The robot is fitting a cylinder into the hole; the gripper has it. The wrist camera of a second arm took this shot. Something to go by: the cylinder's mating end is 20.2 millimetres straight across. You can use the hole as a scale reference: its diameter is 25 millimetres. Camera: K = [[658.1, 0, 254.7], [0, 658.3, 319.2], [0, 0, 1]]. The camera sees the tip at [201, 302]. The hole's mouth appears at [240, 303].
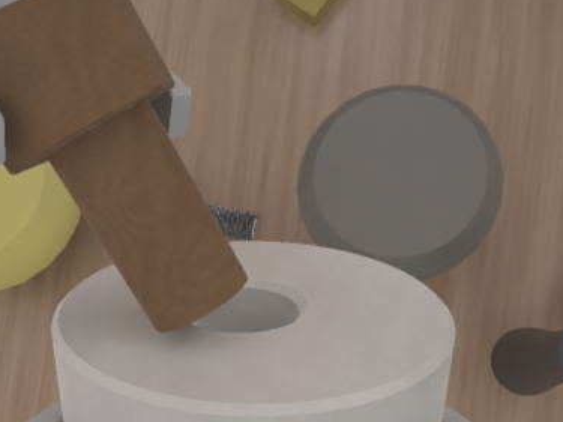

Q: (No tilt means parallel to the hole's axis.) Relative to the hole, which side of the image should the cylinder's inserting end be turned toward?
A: Left

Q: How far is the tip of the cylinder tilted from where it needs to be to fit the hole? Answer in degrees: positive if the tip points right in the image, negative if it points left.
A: +29°

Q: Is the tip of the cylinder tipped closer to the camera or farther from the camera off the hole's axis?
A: closer

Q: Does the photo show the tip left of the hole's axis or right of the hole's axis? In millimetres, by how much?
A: 8 mm left

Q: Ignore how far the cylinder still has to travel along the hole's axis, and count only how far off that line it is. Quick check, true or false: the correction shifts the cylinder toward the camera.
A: False

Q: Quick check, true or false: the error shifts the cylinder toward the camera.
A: True

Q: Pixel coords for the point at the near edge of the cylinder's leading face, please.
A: [197, 320]

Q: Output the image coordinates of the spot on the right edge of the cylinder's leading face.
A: [247, 277]

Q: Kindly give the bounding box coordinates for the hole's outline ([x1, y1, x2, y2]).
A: [180, 281, 299, 329]

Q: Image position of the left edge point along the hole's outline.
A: [180, 303]

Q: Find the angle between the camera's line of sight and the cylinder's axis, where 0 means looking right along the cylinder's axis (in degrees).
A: 76

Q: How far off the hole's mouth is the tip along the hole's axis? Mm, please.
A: 6 mm

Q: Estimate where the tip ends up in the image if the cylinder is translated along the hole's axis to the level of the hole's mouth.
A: [202, 328]

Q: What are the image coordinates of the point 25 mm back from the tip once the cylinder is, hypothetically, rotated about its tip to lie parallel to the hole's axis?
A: [198, 170]
